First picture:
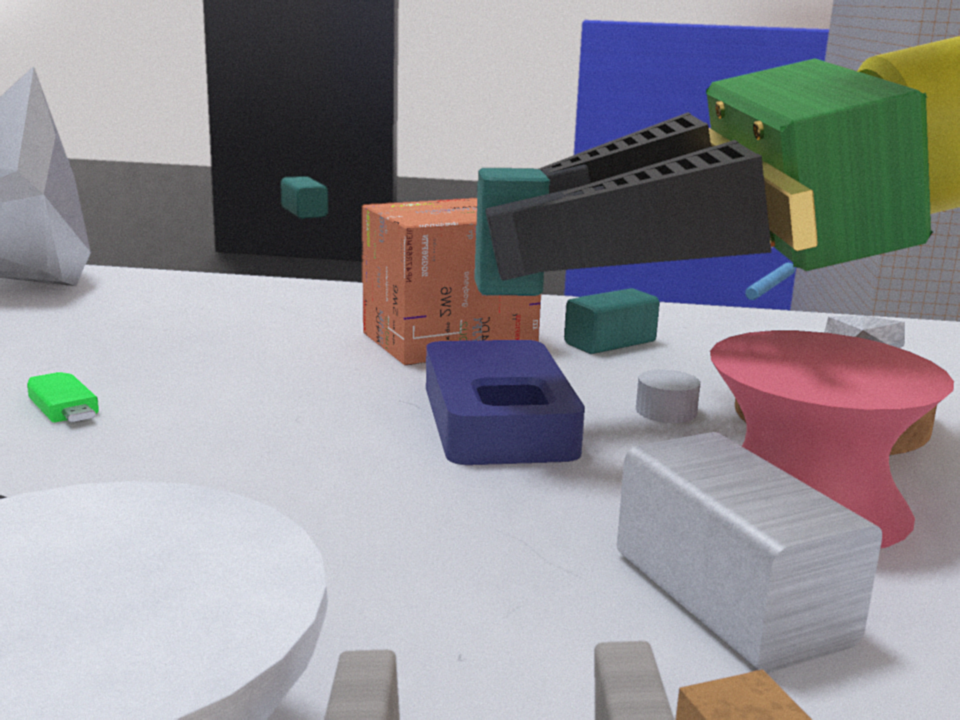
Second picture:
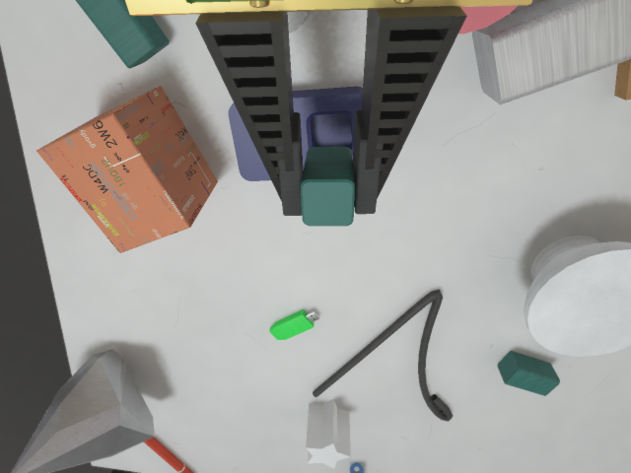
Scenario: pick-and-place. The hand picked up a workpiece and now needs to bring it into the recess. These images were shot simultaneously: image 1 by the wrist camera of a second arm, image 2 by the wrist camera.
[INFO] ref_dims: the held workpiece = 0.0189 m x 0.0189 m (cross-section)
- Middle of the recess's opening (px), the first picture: (512, 390)
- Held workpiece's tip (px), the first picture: (508, 287)
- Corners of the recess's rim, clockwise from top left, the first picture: (475, 380), (538, 378), (552, 402), (485, 403)
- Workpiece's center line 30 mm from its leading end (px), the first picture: (512, 186)
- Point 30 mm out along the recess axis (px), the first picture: (517, 296)
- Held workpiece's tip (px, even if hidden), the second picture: (329, 167)
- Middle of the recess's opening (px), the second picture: (331, 135)
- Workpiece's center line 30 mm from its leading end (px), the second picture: (327, 199)
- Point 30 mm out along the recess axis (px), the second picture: (330, 158)
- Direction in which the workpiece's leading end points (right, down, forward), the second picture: [0.05, -0.54, 0.84]
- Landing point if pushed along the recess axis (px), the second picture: (330, 141)
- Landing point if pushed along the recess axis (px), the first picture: (503, 390)
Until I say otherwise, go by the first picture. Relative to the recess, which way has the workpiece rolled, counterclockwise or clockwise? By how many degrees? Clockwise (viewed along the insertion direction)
Clockwise, 3 degrees
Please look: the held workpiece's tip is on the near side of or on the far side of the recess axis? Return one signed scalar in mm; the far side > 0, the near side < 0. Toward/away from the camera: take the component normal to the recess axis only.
0.1
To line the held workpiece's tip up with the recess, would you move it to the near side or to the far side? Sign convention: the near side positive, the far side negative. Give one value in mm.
0.1
